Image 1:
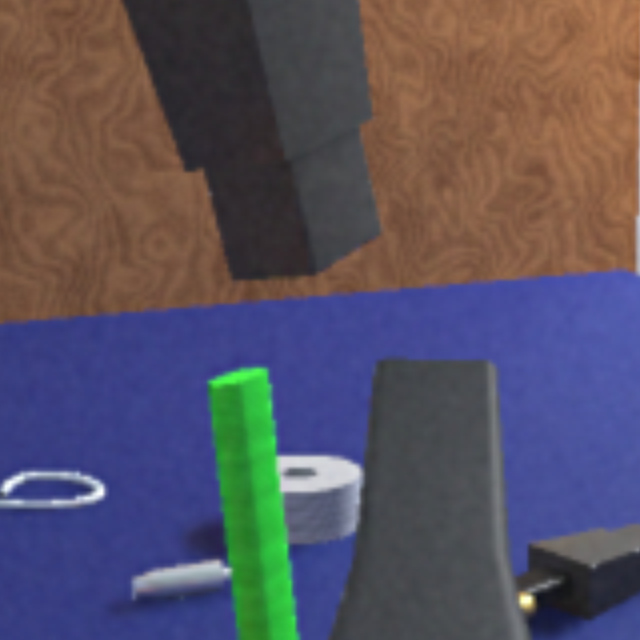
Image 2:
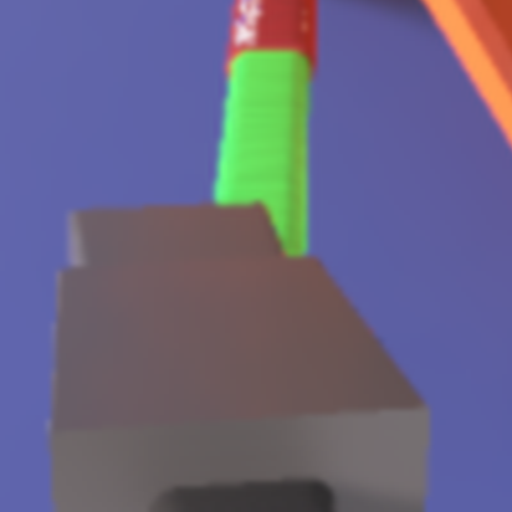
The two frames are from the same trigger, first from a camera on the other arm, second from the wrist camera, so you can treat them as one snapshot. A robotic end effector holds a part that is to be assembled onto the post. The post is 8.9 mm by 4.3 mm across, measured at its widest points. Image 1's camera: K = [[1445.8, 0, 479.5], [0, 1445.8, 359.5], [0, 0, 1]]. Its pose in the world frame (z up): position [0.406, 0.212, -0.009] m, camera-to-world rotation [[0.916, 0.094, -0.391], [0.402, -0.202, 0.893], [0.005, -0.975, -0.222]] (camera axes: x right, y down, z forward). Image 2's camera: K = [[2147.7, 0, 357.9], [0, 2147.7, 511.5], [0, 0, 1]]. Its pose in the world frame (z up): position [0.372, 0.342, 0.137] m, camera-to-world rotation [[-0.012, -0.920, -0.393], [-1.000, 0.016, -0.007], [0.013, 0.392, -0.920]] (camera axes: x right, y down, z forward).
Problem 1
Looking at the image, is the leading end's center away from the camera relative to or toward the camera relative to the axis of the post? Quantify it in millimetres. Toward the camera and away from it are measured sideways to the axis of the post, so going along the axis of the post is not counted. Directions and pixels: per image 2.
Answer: toward, 6 mm
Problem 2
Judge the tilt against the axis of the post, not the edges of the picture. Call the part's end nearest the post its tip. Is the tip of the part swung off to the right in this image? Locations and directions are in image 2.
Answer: No.
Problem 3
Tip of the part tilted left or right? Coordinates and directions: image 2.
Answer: Left
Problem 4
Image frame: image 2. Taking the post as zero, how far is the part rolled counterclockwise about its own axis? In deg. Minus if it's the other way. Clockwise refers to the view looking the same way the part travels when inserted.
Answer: -2
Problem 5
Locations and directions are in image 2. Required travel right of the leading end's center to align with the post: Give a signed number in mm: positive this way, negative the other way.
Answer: 7
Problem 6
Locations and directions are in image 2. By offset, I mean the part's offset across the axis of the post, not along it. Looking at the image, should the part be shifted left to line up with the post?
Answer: No
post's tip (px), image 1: (237, 376)
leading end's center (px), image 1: (308, 256)
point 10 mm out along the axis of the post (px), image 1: (227, 291)
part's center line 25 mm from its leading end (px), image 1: (257, 41)
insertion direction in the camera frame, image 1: [0.08, 0.98, 0.18]
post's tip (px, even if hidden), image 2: (255, 289)
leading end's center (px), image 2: (170, 269)
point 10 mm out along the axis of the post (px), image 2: (252, 335)
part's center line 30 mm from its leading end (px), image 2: (218, 442)
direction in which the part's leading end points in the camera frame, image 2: [-0.19, -0.50, 0.84]
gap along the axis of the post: 13 mm
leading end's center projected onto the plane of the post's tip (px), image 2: (179, 214)
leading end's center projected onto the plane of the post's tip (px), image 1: (320, 365)
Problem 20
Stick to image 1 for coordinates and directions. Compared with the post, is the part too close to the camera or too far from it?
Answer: Too far
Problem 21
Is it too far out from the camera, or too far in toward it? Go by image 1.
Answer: Too far out from the camera, 1 mm.
